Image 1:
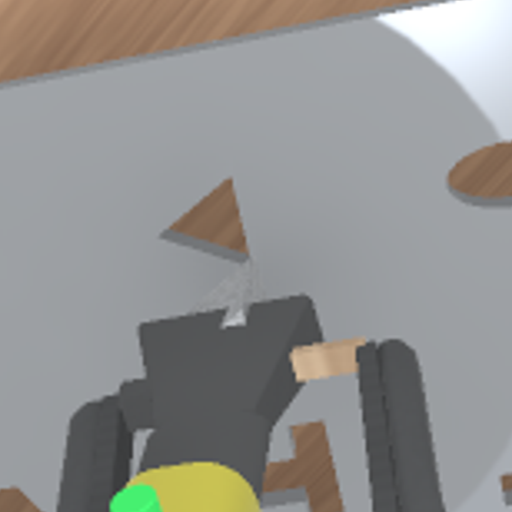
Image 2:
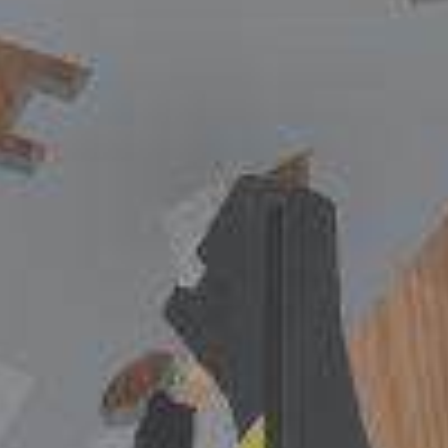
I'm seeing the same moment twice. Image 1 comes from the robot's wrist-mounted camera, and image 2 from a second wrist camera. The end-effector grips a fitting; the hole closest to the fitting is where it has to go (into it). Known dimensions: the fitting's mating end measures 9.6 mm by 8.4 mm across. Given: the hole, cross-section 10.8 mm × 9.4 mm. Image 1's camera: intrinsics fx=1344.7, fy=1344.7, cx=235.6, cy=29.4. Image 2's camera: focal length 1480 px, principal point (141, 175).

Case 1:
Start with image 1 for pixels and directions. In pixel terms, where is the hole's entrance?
(213, 227)
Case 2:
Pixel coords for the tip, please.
(241, 297)
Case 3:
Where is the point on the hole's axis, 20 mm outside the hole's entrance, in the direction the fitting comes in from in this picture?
(195, 314)
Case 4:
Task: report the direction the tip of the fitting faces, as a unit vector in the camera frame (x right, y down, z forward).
[0.13, -0.33, 0.94]
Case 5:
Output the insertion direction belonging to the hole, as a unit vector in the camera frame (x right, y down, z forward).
[0.07, -0.26, 0.96]
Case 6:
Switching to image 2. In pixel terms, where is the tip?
(216, 203)
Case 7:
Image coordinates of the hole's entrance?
(279, 191)
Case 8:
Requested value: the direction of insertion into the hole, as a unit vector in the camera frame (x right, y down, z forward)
[-0.15, -0.65, 0.75]
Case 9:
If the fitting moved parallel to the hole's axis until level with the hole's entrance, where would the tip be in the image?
(211, 185)
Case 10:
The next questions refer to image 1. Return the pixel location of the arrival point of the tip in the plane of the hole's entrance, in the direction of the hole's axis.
(243, 284)
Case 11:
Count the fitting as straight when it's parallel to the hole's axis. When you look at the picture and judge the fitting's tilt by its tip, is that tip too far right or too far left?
The tip is too far right.
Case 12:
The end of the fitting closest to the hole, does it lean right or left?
It leans right.
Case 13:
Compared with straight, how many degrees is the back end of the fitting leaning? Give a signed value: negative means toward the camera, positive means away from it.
+5°
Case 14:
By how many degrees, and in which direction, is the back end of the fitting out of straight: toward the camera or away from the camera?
5°, away from the camera
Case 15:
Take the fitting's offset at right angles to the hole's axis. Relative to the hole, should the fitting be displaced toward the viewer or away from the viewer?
Toward the viewer
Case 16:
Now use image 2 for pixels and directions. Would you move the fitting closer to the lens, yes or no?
No
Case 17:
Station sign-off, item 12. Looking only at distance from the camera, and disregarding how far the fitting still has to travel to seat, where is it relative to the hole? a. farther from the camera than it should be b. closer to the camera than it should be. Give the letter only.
b
